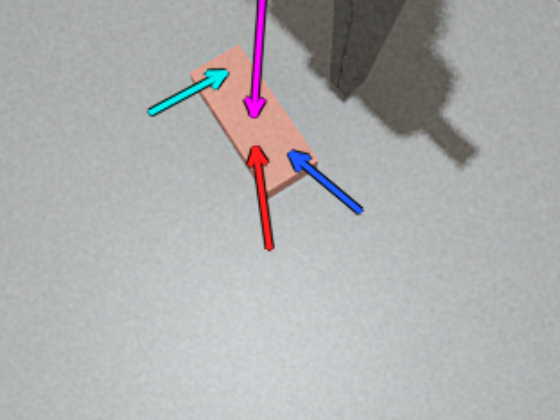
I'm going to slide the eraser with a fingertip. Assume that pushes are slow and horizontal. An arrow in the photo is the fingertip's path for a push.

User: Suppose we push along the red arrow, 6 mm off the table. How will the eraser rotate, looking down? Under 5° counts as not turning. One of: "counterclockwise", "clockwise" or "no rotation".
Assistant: no rotation
